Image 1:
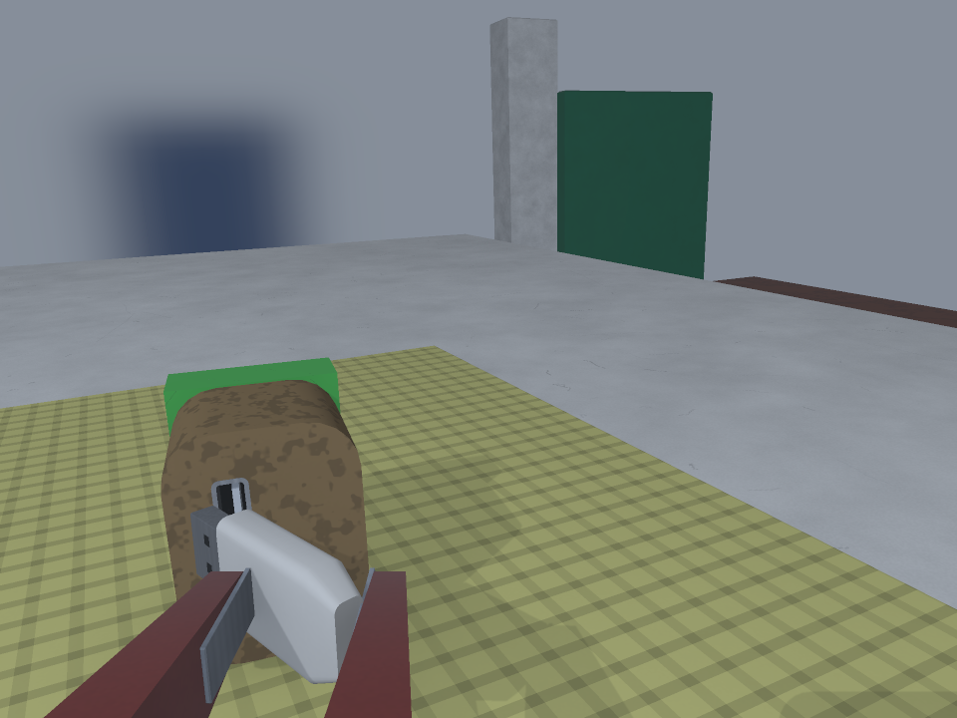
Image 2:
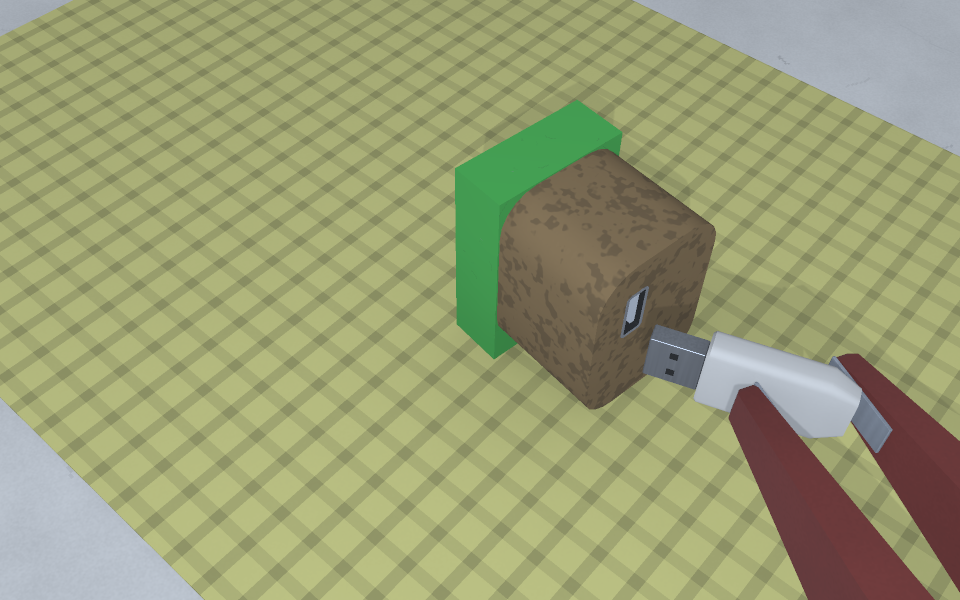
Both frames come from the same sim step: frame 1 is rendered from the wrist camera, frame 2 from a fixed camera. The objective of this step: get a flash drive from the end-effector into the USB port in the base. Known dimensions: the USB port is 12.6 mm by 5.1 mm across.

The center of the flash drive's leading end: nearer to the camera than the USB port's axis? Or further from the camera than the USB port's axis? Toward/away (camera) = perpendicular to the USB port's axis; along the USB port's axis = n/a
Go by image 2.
Nearer

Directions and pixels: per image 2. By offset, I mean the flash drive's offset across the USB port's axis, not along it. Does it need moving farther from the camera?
Yes.

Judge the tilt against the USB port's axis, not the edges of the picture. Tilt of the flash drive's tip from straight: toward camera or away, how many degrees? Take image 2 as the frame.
Toward, 17°

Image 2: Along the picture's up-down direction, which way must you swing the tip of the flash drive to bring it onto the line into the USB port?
Upward

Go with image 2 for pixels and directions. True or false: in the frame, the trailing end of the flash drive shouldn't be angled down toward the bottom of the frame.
False
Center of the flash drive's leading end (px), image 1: (204, 539)
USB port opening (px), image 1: (233, 513)
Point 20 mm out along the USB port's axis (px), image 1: (234, 564)
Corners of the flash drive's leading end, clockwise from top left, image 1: (189, 512), (213, 504), (219, 565), (196, 574)
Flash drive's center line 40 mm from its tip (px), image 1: (337, 629)
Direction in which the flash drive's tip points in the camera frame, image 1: [-0.72, -0.16, 0.67]
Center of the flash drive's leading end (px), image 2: (648, 348)
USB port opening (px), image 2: (634, 312)
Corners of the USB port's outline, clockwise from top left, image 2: (629, 299), (646, 288), (638, 324), (622, 335)
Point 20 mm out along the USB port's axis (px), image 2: (702, 368)
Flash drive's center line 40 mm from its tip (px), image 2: (836, 407)
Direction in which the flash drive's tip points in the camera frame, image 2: [-0.93, -0.29, 0.23]
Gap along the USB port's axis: 9 mm
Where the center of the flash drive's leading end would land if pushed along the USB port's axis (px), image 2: (618, 323)
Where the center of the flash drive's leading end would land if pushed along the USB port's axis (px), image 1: (206, 517)
